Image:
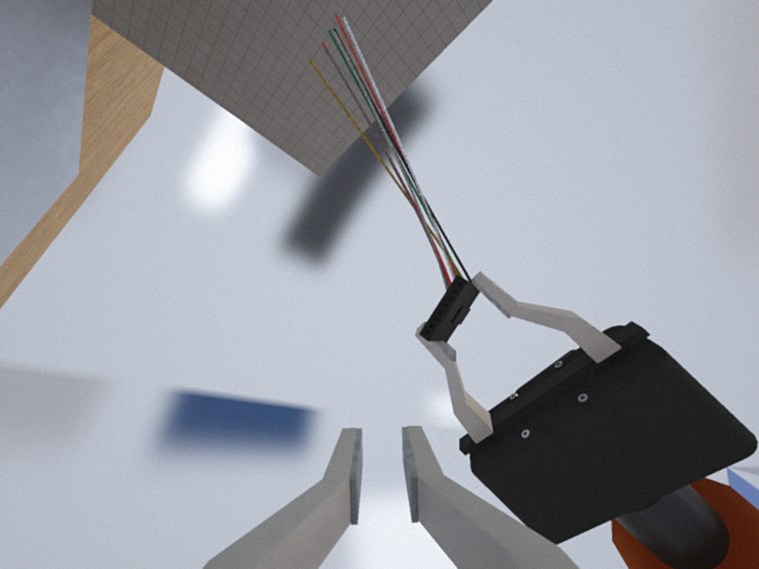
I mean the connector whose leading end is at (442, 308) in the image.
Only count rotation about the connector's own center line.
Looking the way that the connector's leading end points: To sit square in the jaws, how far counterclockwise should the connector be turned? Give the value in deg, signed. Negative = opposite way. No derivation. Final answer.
16
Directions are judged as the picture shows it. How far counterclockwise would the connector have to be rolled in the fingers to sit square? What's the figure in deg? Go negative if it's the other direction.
-16
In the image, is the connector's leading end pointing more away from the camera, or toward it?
toward
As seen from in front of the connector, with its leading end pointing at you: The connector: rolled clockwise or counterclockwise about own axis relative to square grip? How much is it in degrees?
16° counterclockwise
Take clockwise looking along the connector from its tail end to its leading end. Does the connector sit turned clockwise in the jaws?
yes
